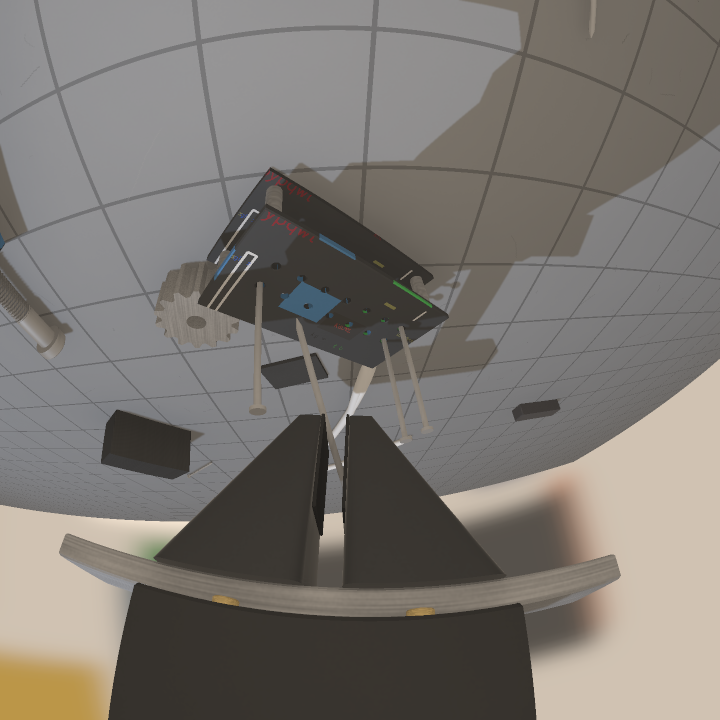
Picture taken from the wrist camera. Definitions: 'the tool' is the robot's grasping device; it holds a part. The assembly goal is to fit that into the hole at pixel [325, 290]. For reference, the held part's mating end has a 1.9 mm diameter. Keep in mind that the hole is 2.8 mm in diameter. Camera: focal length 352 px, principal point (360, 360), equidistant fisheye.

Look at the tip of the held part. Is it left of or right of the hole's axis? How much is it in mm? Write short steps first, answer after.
Tip at (296, 318), hole at (325, 290)
Gap along the axis ≈ 9.7 mm
Pushed straight in, it lands at (295, 294)
Its miss has a component of 30.0 px left
Scale that way ≈ 3.24 px/mm
Offset = 30.0 / 3.24 = 9.3 mm
Answer: left, 9.3 mm
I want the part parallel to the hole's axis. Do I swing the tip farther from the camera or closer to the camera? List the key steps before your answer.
If it were straight, the part would be seen about 50° from end-on
It's seen about 68° from end-on
Its back end leans 68 - 50 = 18° farther from the camera, so its tip points closer to the camera
Answer: farther
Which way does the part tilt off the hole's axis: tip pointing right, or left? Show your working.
Tip at (296, 318)
30 mm back along its center line: (324, 418)
If it were straight, that would be at (303, 413)
The difference has a component of 20.2 px right
At about 3.87 px/mm, that's 20.2 / 3.87 = 5.2 mm
Its back end leans asin(5.2 / 30) = 10° that way, so its tip points left
Answer: left
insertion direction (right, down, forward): [-0.15, -0.84, 0.53]
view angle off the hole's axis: 46°
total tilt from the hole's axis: 20°
